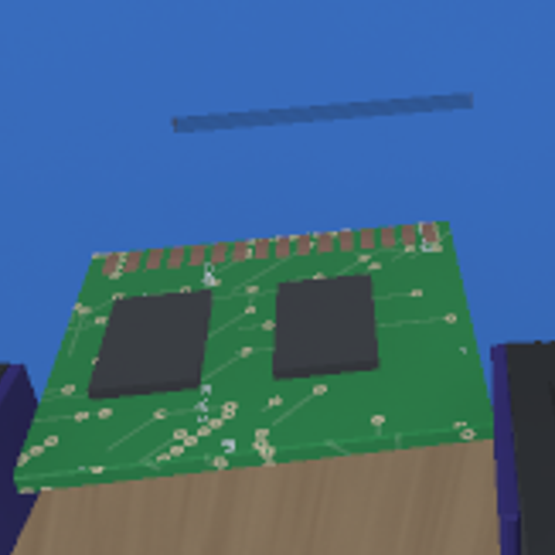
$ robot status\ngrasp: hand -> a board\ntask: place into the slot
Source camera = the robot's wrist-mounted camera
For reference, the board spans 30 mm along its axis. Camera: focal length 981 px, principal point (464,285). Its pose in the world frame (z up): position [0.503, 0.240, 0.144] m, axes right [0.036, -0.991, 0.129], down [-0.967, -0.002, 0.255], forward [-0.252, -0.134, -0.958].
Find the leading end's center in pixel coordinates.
(274,243)

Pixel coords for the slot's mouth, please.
(325,112)

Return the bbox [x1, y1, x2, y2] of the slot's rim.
[171, 92, 472, 133]

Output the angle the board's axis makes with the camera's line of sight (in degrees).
31

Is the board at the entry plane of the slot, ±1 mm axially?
no

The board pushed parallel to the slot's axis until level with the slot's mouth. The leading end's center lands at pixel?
(277,140)

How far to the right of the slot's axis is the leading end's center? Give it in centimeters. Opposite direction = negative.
-0.6

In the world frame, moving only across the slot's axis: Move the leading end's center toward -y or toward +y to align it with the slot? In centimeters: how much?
0.6 cm -y

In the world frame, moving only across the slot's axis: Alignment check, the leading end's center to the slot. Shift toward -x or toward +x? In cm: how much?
0.3 cm +x

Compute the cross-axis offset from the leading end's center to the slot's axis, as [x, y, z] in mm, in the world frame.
[3.4, -5.6, 1.0]

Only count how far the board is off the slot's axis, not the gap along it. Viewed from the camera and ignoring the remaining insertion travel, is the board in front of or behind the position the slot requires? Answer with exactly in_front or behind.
behind

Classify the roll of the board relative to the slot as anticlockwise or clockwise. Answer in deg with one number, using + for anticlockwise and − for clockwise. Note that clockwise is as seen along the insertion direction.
+1

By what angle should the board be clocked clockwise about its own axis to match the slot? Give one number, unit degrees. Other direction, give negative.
+1
